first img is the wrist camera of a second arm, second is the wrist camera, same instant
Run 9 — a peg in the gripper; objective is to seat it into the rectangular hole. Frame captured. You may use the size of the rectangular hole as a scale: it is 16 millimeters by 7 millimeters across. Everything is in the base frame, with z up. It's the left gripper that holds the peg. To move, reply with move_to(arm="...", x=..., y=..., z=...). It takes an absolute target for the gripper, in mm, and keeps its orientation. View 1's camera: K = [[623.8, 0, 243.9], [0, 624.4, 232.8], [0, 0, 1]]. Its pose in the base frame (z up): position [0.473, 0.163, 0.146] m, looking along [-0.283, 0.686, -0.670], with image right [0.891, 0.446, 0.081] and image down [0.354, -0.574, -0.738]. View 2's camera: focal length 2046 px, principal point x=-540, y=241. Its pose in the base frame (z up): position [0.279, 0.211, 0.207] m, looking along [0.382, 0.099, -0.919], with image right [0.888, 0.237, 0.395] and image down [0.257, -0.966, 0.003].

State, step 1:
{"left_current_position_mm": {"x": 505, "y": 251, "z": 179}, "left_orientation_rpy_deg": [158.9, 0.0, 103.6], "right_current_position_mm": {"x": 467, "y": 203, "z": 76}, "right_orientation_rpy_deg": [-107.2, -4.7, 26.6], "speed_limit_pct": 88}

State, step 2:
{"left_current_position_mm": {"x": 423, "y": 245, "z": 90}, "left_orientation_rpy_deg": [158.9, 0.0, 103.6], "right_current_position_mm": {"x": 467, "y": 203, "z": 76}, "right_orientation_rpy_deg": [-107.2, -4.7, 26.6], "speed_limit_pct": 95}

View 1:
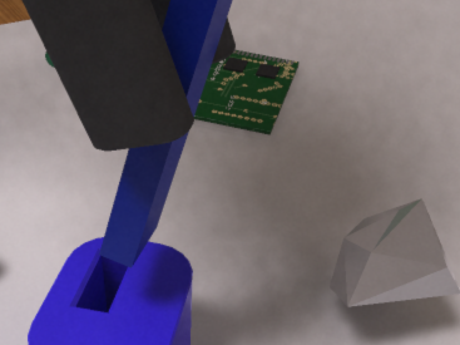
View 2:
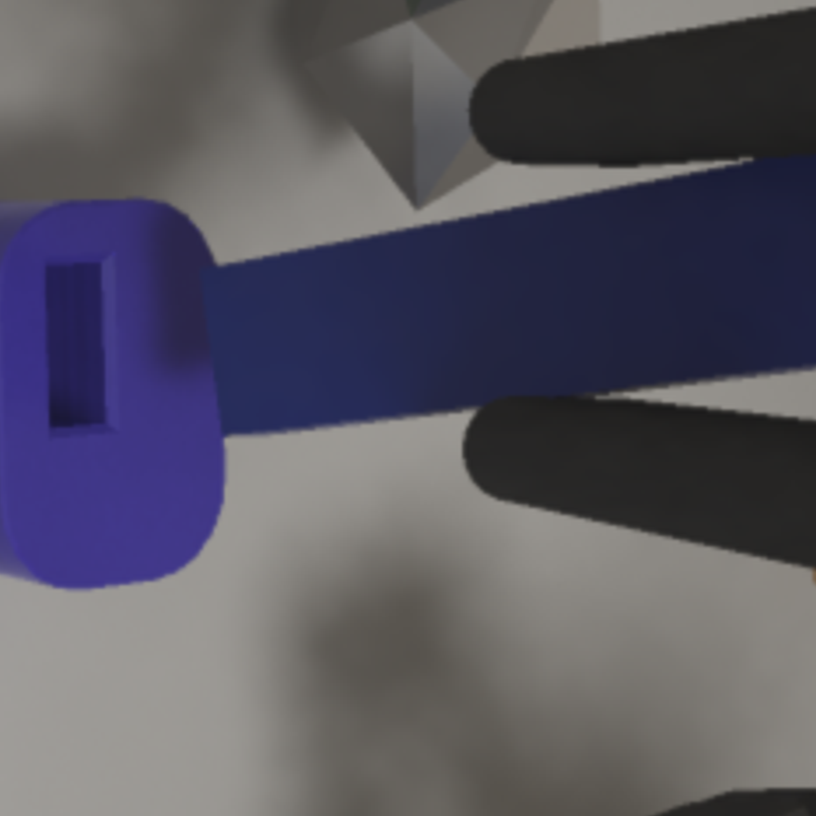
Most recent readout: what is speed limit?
95%

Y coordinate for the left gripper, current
245

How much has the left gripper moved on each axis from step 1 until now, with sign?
{"x": -82, "y": -6, "z": -89}

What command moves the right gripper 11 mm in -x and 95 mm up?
move_to(arm="right", x=456, y=203, z=171)
